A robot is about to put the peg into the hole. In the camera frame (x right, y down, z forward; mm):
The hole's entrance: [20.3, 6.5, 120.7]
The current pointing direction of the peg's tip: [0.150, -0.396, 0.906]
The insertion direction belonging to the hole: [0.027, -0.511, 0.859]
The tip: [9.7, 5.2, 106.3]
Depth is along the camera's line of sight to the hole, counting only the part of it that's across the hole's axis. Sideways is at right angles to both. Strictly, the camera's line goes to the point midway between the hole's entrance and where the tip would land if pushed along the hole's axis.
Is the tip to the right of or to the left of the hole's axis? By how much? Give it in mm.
Left, 8 mm
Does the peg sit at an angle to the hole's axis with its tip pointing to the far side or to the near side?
Far side
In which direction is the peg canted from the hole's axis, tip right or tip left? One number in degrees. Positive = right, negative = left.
+6
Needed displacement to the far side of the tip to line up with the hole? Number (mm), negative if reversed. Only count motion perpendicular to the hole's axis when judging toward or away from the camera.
+10
